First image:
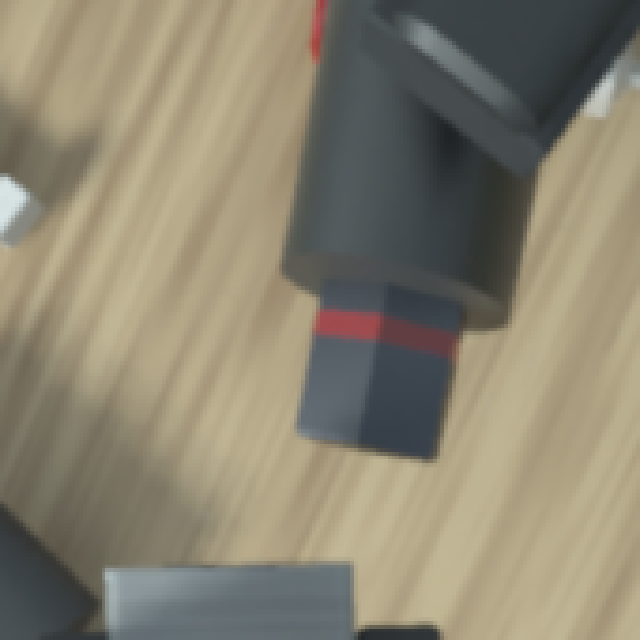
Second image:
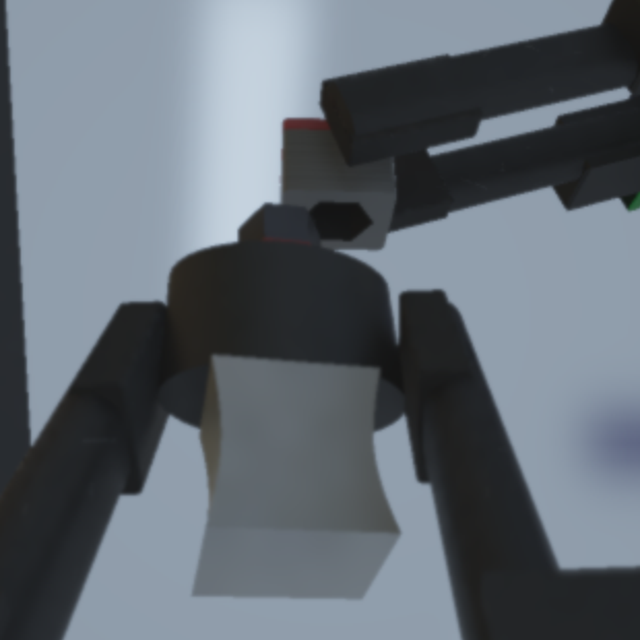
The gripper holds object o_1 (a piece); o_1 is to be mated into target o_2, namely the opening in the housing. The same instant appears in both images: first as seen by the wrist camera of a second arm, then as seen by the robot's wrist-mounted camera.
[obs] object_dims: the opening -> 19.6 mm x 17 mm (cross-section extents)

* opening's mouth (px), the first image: (238, 565)
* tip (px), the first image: (367, 449)
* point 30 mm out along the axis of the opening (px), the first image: (229, 289)
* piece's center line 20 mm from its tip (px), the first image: (399, 282)
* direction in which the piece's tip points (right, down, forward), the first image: [-0.19, 0.98, 0.10]
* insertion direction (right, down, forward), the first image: [0.03, 1.00, 0.08]
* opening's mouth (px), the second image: (336, 222)
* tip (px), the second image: (279, 230)
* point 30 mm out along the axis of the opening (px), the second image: (340, 325)
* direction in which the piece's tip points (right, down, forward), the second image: [-0.07, -0.75, 0.66]
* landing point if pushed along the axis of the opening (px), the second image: (279, 184)
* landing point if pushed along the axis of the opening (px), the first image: (369, 560)
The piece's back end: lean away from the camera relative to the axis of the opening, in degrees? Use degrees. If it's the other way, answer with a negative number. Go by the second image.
-12
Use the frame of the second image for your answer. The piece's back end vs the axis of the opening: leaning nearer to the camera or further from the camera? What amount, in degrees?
12 degrees nearer
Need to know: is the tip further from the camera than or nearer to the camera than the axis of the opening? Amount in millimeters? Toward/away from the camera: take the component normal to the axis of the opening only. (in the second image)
16 mm nearer
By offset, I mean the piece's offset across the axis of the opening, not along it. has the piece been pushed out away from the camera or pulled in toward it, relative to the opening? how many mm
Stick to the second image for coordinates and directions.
pulled in toward the camera, 16 mm
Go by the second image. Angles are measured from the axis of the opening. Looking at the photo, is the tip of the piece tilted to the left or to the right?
To the left.
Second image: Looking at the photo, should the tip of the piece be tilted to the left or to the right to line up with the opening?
To the right.
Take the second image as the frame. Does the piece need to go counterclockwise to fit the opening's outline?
Yes
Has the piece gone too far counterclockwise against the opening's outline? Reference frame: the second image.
No
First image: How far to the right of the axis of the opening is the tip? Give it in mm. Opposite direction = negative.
15
